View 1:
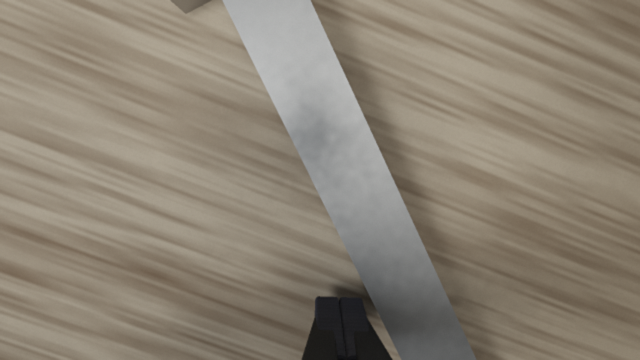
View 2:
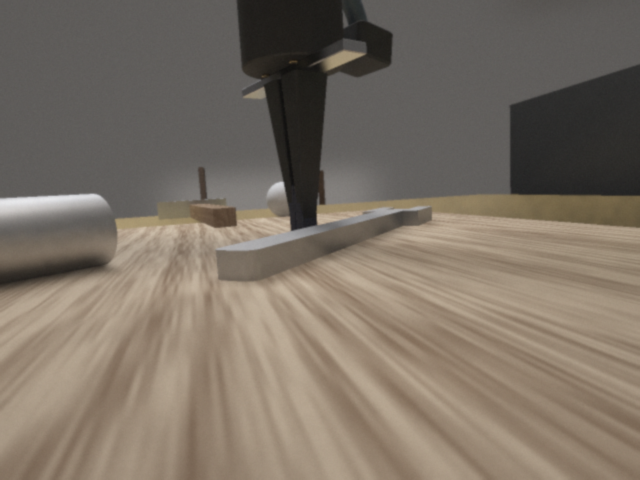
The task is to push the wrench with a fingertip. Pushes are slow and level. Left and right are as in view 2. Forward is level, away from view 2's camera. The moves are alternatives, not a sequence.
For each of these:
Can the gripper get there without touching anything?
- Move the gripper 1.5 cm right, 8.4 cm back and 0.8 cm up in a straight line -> No.
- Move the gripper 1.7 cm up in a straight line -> Yes.
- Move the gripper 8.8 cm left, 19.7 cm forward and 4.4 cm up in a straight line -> Yes.
